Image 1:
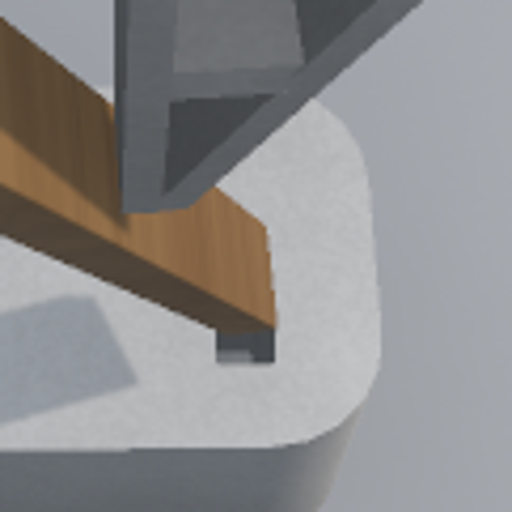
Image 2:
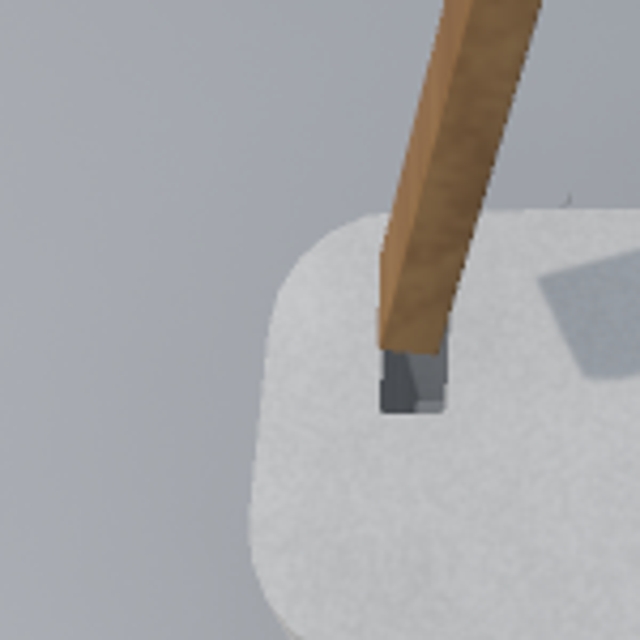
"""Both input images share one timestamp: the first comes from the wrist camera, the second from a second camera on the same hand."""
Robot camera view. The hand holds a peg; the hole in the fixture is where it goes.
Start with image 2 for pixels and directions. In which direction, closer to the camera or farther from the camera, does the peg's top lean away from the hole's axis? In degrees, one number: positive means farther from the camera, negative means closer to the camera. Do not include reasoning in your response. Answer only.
+10.3

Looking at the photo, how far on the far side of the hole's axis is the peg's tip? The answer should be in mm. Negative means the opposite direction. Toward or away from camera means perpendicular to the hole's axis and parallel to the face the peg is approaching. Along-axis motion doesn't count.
0

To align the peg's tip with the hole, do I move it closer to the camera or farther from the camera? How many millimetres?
0 mm

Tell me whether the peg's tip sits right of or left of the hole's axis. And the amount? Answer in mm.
Right, 1 mm
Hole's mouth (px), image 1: x=243, y=314
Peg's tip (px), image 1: x=245, y=280
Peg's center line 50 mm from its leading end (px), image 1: x=100, y=192
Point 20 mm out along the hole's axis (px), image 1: x=260, y=225
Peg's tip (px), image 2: x=408, y=303
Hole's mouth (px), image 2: x=415, y=353
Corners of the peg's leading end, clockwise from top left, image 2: x=379, y=253, x=438, y=260, x=438, y=355, x=377, y=349
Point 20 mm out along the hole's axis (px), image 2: x=385, y=249
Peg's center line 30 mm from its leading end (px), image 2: x=482, y=33
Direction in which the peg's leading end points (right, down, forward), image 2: [-0.19, 0.78, 0.60]
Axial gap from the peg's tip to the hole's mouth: 9 mm
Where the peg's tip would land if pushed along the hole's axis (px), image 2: x=421, y=349
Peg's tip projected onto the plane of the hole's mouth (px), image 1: x=238, y=318
